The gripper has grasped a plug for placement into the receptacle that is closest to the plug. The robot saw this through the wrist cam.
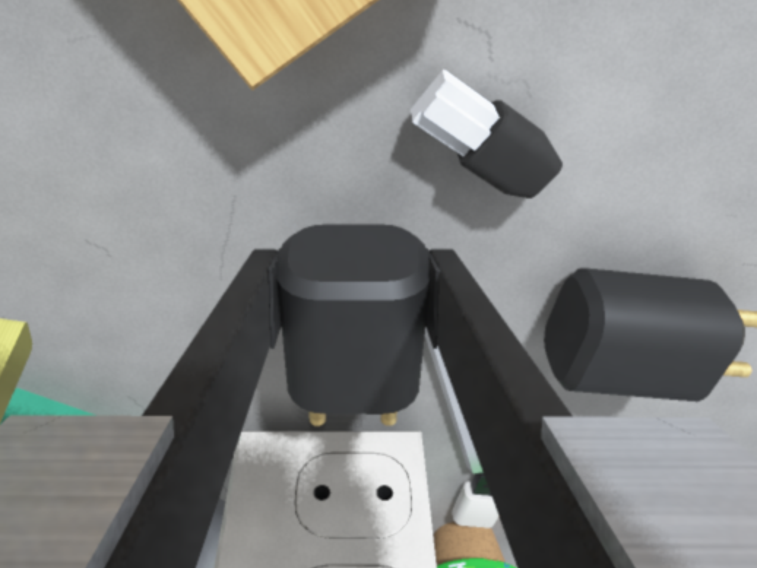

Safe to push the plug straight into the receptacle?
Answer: Yes. It's lined up and straight, so slide it straight in.
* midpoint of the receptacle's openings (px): (353, 492)
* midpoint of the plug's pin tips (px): (353, 420)
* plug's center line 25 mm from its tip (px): (353, 355)
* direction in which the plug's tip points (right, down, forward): [0.01, 0.81, 0.59]
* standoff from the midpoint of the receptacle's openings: 34.6 mm
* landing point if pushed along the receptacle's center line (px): (353, 492)
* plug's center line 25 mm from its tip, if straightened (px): (353, 355)
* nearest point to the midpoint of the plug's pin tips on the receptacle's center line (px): (353, 420)
